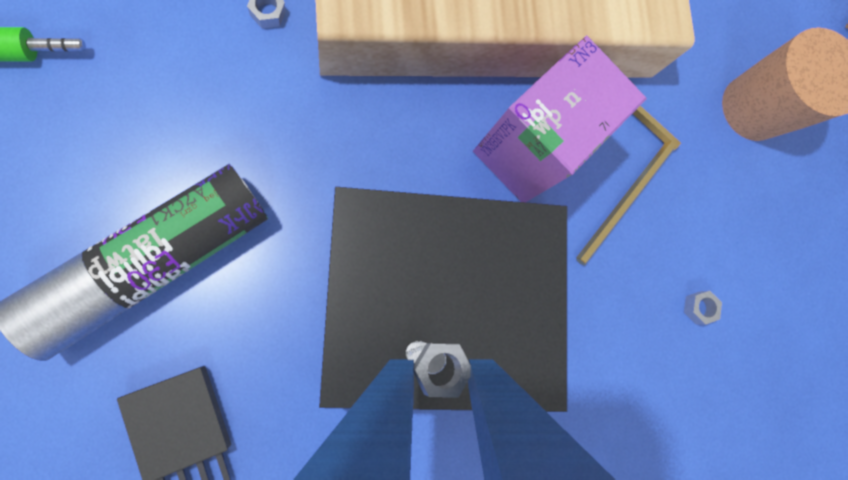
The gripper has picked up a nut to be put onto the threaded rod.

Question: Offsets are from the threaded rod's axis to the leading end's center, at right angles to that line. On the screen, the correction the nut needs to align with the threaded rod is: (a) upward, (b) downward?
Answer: (a) upward
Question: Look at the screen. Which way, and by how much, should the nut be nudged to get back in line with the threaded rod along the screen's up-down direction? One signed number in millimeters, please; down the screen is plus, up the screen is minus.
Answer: -1.1 mm
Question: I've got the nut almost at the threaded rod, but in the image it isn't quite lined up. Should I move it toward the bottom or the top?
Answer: top
